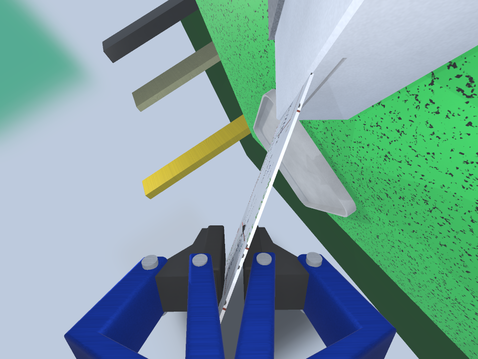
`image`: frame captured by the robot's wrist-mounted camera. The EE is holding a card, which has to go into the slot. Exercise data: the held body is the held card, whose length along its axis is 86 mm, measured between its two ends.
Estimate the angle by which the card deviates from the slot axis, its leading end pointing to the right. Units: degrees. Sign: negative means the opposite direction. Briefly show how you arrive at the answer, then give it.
Leading end at (289, 108)
50 mm back along its center line: (246, 224)
If it were straight, that would be at (292, 232)
The difference has a component of 44.3 px to the left
At about 2.52 px/mm, that's 44.3 / 2.52 = 17.6 mm
Its tail end leans asin(17.6 / 50) = 21° that way, so its leading end points to the right
Answer: +21
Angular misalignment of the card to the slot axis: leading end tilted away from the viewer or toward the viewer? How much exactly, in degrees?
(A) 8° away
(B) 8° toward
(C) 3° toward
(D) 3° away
A
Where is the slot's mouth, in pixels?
(310, 97)
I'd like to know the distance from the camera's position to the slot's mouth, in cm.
9.8 cm
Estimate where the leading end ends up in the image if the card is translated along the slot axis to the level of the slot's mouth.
(289, 97)
